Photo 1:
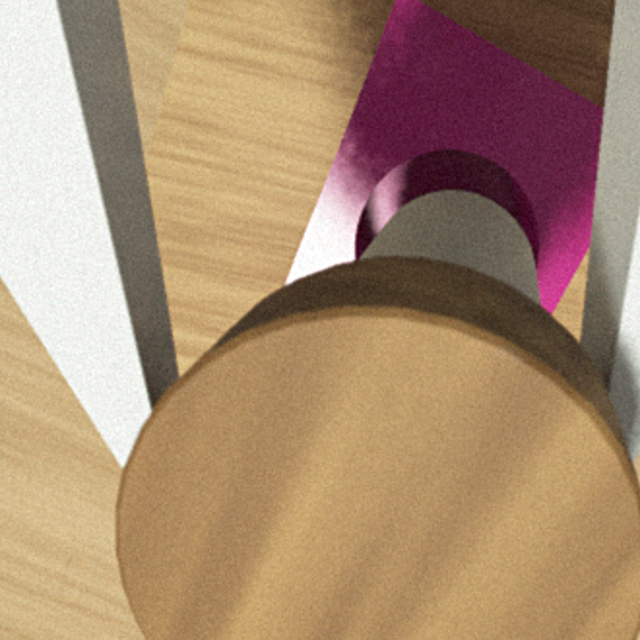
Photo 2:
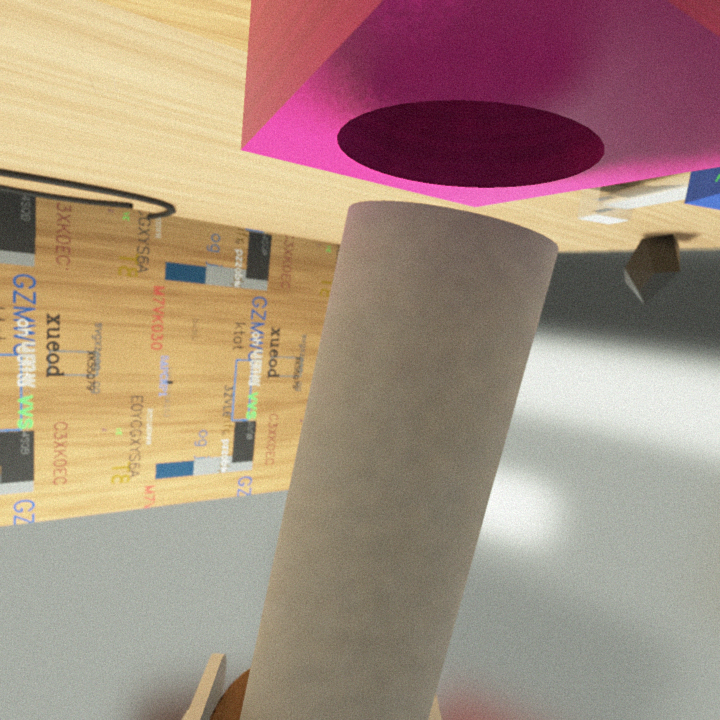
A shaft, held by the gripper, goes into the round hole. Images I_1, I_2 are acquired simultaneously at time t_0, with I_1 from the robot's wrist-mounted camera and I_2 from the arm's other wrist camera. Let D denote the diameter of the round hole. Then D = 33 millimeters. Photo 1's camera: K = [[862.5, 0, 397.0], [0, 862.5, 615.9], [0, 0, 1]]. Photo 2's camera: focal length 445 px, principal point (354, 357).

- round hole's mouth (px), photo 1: (446, 254)
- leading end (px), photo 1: (450, 284)
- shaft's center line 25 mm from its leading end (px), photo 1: (441, 321)
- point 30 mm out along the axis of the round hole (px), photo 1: (456, 294)
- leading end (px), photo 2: (448, 232)
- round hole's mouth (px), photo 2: (462, 155)
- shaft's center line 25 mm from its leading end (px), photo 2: (407, 401)
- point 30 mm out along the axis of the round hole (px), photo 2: (430, 379)
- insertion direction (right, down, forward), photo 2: [0.11, -0.98, -0.15]
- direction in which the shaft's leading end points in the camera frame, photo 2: [0.22, -0.97, -0.13]
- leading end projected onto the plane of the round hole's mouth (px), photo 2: (458, 162)
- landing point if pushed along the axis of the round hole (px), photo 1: (447, 272)
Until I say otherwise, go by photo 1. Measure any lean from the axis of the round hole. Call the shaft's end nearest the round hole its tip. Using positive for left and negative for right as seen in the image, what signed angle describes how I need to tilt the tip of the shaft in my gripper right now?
6.1°
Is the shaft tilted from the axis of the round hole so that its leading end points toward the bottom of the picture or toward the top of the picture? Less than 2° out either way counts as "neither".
neither
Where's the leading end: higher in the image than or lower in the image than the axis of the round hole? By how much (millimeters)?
lower, 3 mm
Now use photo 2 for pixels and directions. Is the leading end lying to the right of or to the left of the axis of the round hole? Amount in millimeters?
0 mm
